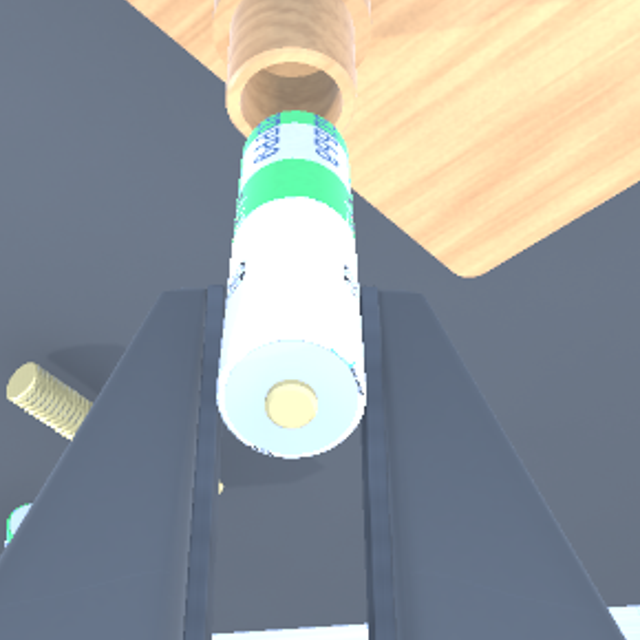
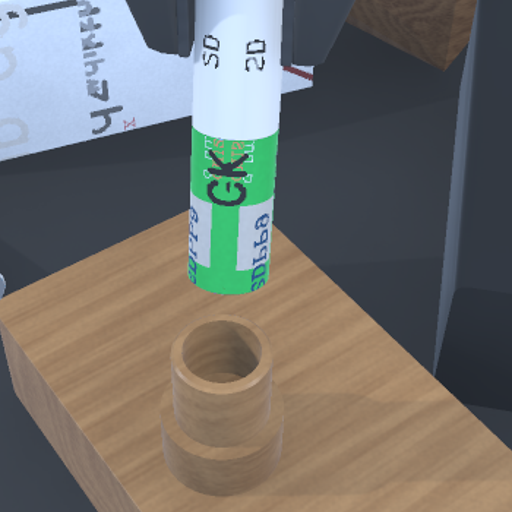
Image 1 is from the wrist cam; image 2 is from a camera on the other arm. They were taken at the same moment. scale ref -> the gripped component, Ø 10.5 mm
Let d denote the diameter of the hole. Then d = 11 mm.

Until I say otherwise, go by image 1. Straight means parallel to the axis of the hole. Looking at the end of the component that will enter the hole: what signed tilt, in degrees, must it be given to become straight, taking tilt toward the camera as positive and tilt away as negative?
18°
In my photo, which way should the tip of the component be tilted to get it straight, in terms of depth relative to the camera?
Toward the camera
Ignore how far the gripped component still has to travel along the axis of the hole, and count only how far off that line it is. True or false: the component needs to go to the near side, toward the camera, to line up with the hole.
False
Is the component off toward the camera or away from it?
toward
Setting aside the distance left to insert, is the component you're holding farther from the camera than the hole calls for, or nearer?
Nearer
